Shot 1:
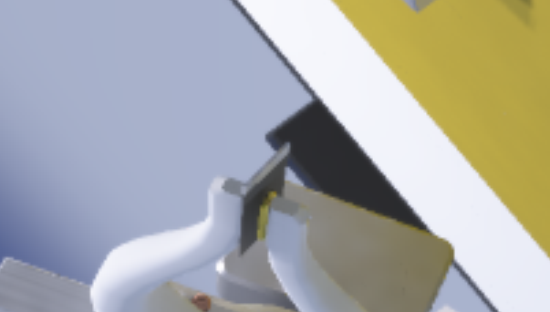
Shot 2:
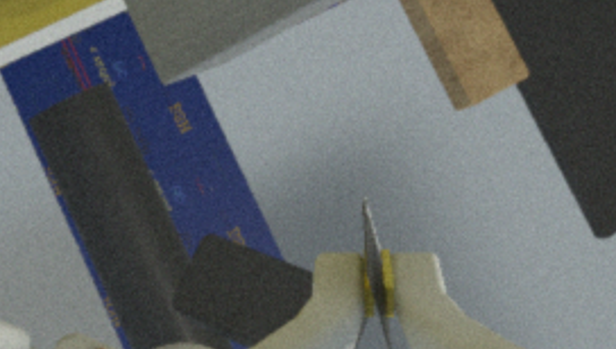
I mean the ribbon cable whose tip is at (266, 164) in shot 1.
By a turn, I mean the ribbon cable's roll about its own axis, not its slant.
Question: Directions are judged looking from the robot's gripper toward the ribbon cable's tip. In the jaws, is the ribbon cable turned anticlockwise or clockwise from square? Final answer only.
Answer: Anticlockwise
